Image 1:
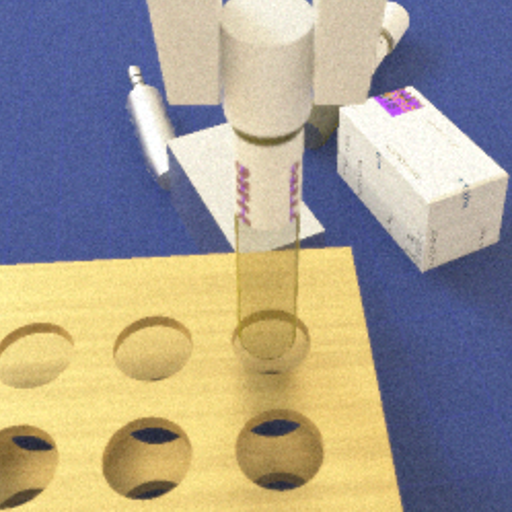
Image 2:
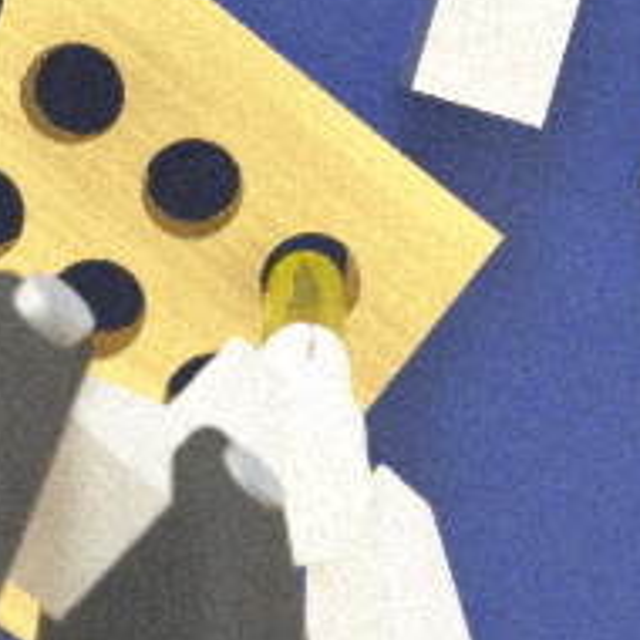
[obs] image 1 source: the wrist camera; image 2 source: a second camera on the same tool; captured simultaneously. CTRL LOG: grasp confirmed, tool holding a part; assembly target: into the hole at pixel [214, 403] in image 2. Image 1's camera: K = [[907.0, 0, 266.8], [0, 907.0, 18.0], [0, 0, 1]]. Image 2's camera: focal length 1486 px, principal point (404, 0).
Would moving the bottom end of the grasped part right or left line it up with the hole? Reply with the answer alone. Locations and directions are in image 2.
Left
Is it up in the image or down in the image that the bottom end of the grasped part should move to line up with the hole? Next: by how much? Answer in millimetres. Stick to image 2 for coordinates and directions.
Down, 13 mm
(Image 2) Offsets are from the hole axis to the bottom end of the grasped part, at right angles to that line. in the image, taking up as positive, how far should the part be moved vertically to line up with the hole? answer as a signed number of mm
-13 mm
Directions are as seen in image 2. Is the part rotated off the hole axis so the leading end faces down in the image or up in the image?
Up
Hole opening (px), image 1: (280, 448)
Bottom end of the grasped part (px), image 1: (267, 336)
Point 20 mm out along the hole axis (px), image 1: (279, 345)
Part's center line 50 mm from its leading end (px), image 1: (267, 77)
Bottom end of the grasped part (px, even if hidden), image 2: (305, 285)
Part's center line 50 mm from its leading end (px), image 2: (303, 453)
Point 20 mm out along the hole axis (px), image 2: (215, 455)
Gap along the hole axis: 2 mm
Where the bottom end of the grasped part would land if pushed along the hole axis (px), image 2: (304, 283)
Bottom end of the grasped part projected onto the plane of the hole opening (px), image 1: (267, 343)
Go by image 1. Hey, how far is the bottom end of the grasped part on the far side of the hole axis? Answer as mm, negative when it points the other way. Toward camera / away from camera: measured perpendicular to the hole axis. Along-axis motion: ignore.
+17
